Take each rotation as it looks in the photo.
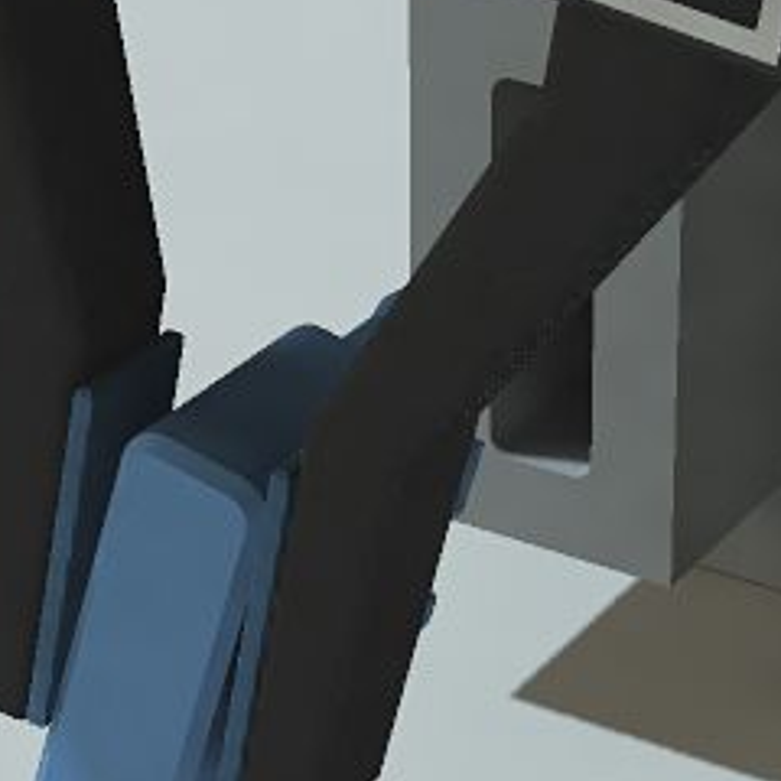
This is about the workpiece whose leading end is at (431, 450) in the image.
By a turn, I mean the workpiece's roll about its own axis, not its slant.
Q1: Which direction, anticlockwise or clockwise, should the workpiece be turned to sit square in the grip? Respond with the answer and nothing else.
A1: anticlockwise
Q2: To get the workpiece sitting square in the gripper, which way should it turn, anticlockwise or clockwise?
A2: anticlockwise
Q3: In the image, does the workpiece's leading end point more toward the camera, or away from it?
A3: away
